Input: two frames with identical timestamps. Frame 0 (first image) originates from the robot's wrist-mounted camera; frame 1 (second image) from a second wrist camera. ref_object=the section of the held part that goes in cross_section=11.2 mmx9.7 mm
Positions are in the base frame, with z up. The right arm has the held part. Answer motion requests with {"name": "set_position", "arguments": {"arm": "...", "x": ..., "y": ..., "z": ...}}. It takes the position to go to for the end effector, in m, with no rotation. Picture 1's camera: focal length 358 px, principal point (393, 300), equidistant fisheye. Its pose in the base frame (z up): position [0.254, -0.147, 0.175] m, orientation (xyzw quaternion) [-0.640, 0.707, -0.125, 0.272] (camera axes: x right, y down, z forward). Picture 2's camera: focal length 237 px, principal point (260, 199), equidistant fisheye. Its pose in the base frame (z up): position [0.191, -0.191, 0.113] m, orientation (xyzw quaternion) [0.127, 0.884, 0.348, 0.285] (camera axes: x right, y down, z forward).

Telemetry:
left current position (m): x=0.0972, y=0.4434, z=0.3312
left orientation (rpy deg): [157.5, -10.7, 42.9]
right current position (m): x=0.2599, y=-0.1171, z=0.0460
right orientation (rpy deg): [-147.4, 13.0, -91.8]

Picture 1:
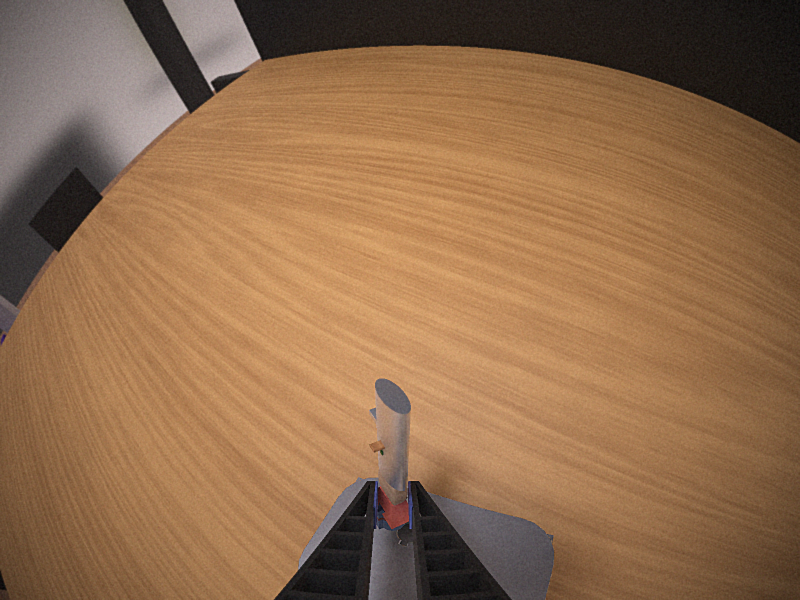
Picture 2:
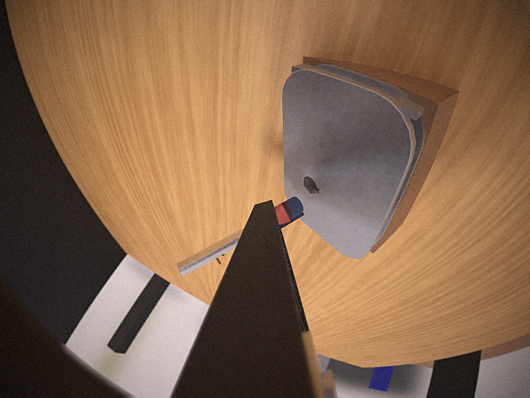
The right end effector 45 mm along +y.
{"name": "set_position", "arguments": {"arm": "right", "x": 0.2599, "y": -0.0721, "z": 0.0460}}

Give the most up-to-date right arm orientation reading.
[-147.4, 13.0, -91.8]

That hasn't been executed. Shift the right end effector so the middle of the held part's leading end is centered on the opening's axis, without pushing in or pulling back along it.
{"name": "set_position", "arguments": {"arm": "right", "x": 0.2591, "y": -0.1234, "z": 0.0451}}
